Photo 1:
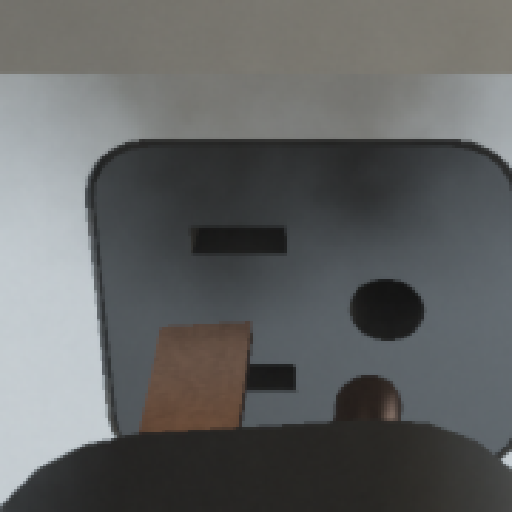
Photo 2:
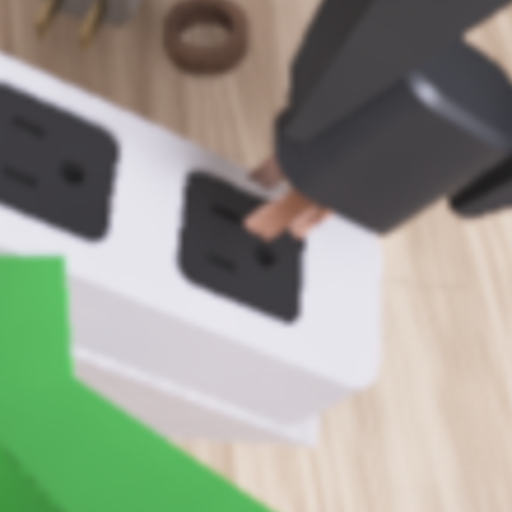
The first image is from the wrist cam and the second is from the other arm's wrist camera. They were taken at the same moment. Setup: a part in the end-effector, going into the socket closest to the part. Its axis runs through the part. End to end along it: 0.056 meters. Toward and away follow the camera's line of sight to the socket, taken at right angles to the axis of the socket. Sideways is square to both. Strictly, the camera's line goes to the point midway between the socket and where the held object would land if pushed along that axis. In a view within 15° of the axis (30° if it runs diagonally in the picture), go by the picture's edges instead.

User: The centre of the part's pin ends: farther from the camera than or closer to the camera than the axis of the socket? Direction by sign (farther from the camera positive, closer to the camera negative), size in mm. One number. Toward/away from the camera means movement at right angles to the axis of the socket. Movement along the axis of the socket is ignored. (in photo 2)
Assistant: 0.9

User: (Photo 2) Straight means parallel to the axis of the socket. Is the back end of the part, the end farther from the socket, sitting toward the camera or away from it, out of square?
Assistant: Away from it

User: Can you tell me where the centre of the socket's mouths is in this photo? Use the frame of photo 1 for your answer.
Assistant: (310, 310)

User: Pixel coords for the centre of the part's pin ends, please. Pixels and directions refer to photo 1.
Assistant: (285, 405)

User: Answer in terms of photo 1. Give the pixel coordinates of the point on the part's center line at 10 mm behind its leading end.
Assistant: (276, 494)

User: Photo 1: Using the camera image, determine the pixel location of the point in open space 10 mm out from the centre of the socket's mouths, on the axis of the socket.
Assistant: (291, 396)

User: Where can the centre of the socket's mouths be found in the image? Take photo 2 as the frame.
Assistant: (243, 246)

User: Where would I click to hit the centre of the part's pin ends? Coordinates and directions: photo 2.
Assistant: (275, 217)

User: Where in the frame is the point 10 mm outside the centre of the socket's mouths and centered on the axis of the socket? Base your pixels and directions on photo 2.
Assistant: (269, 226)

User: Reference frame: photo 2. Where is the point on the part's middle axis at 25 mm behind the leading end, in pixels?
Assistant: (356, 158)

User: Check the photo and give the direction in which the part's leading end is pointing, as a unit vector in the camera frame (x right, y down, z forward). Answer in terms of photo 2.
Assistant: [-0.62, 0.45, 0.65]

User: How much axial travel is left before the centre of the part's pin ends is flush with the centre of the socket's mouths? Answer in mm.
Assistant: 12.3 mm

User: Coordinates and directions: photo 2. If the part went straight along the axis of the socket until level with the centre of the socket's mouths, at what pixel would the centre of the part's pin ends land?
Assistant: (243, 242)

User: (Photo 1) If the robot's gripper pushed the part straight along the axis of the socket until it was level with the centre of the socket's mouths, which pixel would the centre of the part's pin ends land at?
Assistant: (309, 297)
